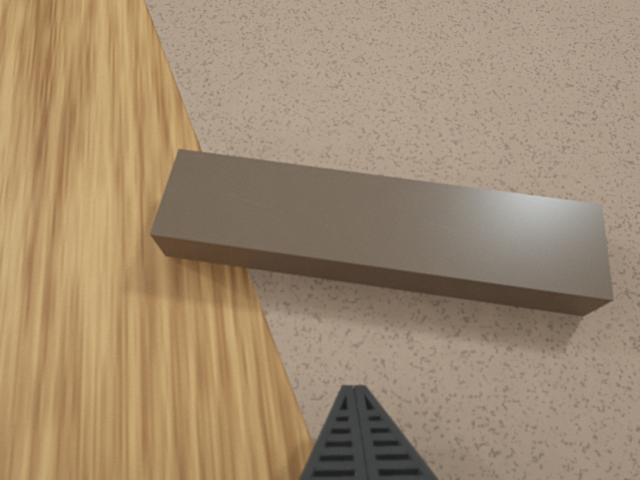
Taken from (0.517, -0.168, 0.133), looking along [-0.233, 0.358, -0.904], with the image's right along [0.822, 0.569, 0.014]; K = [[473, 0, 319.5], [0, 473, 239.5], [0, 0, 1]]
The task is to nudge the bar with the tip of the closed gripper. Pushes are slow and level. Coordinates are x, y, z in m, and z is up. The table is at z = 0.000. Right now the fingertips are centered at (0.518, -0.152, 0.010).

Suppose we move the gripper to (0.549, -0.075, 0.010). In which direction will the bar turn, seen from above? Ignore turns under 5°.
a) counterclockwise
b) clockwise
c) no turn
a

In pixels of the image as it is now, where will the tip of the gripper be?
(587, 241)

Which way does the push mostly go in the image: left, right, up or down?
right

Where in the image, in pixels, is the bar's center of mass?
(377, 231)

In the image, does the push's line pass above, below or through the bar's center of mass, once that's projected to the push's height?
Below it

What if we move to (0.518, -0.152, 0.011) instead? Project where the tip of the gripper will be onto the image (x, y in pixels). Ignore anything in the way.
(353, 407)

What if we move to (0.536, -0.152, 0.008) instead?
(415, 453)

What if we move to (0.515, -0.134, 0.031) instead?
(394, 320)

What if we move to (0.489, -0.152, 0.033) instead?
(248, 315)

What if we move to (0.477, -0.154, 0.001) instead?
(224, 329)
